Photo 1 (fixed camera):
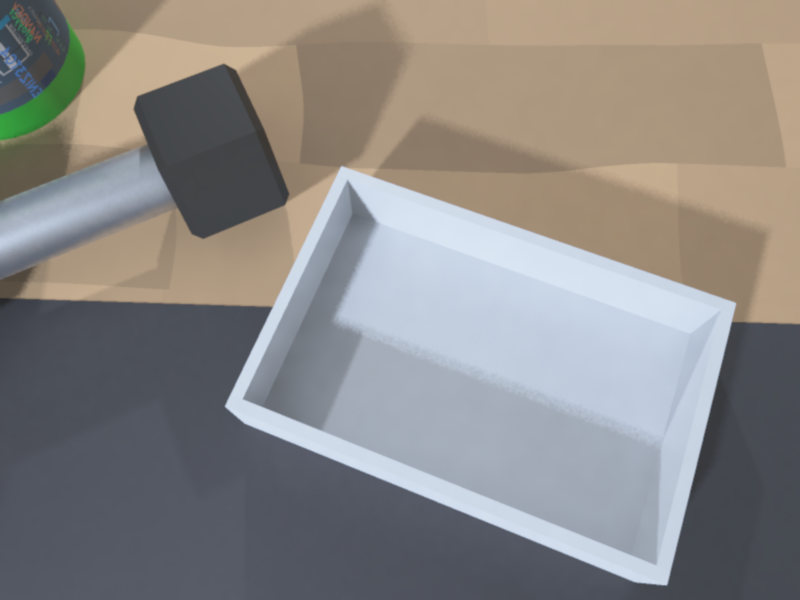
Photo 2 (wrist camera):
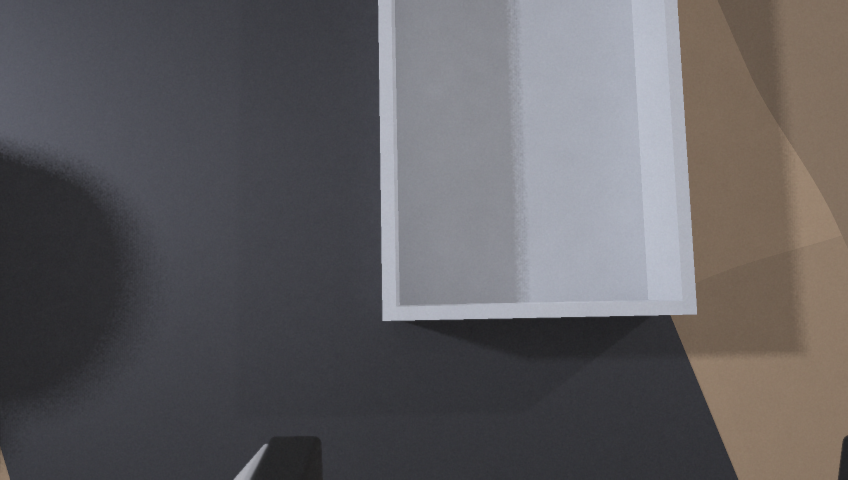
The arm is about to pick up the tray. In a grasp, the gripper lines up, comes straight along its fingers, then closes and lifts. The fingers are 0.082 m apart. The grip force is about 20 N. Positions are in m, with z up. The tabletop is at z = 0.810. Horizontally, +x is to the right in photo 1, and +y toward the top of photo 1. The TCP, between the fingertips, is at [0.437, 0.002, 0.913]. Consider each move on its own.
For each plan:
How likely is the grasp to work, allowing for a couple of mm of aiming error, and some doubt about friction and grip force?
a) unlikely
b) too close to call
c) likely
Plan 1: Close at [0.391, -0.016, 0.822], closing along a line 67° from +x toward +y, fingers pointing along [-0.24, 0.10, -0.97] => a
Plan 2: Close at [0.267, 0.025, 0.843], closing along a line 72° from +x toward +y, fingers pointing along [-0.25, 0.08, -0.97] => a
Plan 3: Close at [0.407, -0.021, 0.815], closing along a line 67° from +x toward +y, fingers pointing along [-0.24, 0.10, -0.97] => a
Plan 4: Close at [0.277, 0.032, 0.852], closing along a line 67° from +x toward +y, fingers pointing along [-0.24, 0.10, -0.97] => a
